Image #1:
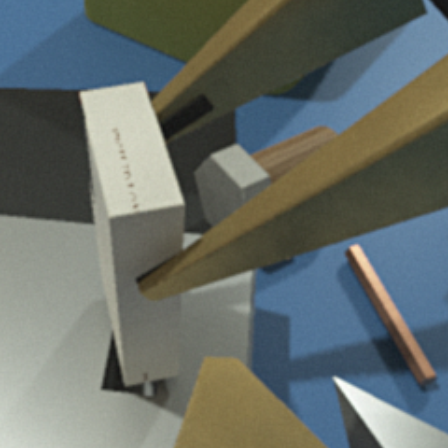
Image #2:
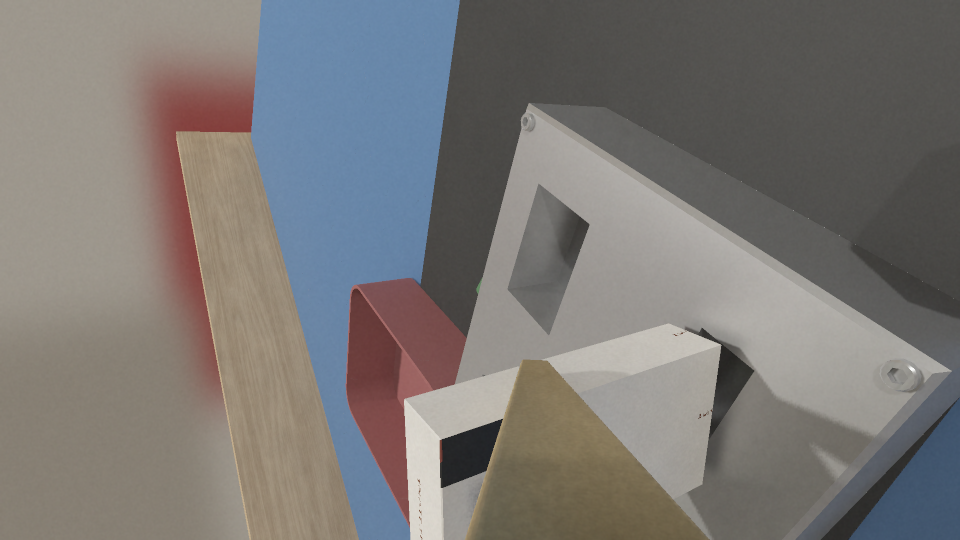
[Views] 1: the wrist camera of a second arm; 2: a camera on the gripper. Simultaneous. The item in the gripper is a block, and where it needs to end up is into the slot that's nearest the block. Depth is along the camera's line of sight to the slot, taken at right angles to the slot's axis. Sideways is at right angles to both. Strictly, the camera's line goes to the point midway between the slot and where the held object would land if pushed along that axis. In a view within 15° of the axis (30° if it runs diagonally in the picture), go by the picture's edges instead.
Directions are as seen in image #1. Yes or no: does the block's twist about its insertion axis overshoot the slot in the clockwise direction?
No
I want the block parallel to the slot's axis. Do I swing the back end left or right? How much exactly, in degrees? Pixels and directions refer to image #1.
right, 1 degree
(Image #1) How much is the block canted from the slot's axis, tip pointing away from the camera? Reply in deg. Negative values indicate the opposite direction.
+2
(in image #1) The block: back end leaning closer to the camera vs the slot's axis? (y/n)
yes
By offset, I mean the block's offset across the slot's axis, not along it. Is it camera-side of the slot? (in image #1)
No.
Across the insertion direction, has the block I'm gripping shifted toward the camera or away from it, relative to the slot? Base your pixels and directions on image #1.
It has shifted away from the camera.
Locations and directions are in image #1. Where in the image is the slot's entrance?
[138, 335]
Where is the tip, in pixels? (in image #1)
[138, 324]
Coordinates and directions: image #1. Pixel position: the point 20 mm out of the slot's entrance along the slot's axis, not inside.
[136, 300]
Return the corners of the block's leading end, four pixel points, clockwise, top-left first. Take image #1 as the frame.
[101, 277], [149, 268], [178, 375], [125, 386]
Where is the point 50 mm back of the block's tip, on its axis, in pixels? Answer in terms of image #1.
[132, 228]
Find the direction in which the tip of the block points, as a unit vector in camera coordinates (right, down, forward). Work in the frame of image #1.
[0.02, 0.60, 0.80]
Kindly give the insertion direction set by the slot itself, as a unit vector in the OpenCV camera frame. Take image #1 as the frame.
[0.01, 0.63, 0.78]
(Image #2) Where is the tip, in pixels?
[686, 403]
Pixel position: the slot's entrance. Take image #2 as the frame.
[693, 404]
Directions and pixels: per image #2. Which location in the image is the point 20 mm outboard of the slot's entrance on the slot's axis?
[645, 422]
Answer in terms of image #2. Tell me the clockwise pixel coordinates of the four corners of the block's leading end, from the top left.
[669, 323], [722, 344], [702, 483], [655, 452]
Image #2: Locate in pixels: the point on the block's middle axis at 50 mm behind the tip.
[545, 459]
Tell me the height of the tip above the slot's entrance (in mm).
4.1 mm
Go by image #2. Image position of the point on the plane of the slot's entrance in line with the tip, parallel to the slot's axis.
[695, 399]
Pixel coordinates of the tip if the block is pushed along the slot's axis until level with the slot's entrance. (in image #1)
[138, 331]
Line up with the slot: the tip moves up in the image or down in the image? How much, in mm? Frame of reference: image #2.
down, 1.0 mm
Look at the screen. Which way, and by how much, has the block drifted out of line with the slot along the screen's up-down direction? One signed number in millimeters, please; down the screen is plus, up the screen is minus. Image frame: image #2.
-1.0 mm
